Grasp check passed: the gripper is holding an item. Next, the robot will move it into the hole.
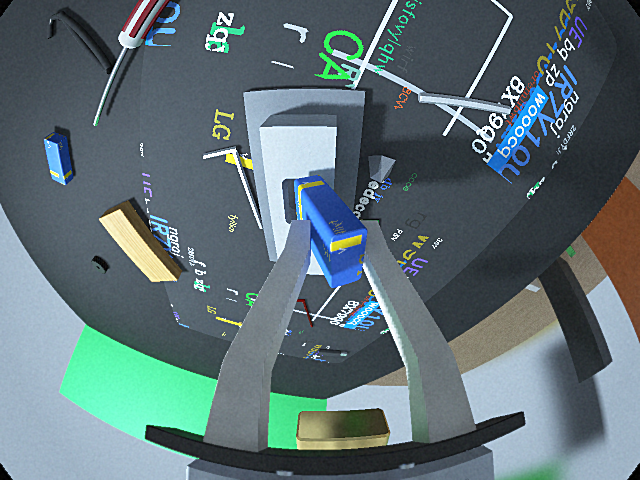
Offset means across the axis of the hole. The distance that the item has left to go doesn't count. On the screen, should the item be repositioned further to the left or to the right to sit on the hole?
It should be repositioned further to the left.
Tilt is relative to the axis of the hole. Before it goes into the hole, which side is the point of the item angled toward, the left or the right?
It's angled toward the left.
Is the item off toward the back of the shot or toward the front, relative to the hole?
Toward the front
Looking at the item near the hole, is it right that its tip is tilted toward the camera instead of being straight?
No
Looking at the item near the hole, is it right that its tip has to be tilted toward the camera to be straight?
Yes
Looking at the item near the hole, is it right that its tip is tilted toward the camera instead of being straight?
No
